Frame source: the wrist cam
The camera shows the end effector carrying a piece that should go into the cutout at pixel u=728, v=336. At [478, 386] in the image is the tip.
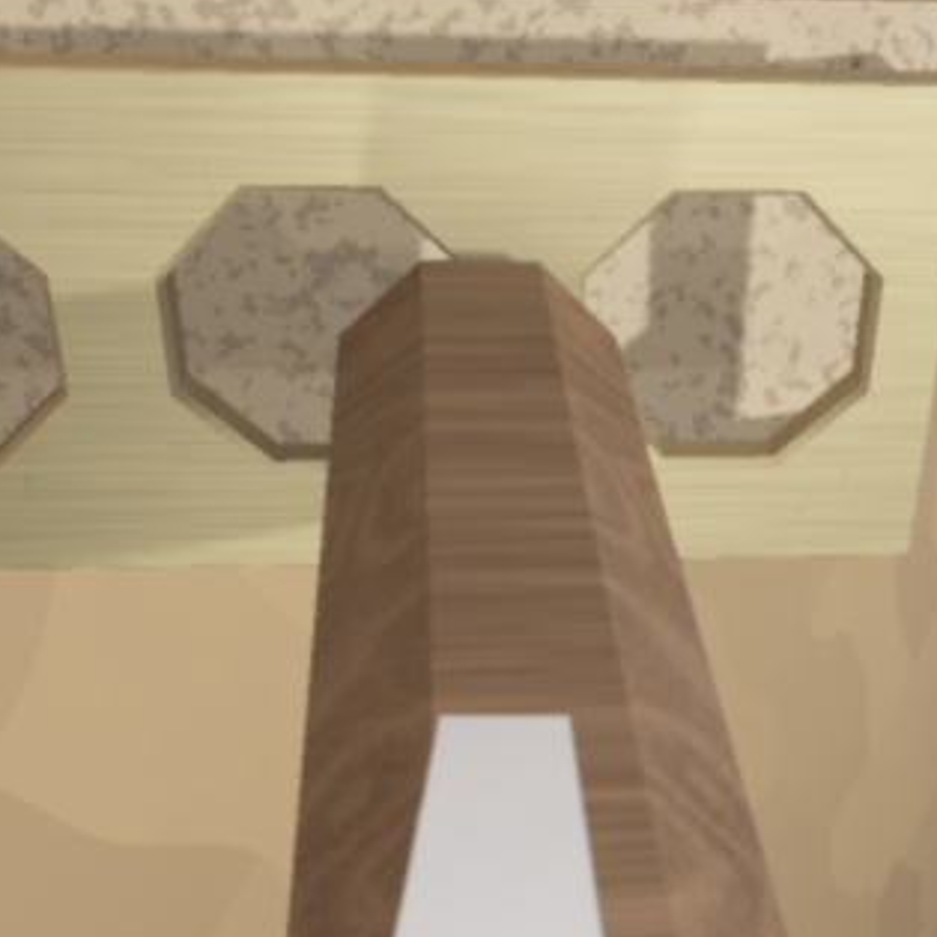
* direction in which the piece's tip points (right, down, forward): [-0.14, -0.53, 0.84]
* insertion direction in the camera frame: [-0.10, -0.50, 0.86]
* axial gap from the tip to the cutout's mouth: 4 mm
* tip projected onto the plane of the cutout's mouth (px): [478, 372]
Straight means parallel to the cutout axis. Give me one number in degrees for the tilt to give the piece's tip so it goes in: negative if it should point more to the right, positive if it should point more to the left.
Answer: -2°
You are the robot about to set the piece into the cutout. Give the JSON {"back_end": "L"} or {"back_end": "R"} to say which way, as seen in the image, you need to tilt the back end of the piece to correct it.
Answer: {"back_end": "L"}
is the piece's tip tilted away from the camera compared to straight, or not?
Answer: no
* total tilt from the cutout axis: 3°
